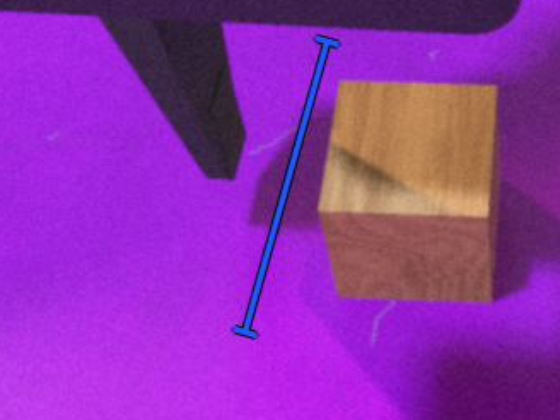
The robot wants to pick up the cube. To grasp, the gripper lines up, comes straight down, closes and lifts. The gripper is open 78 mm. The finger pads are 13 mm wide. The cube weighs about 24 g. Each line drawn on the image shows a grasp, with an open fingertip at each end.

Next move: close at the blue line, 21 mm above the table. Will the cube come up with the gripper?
No.
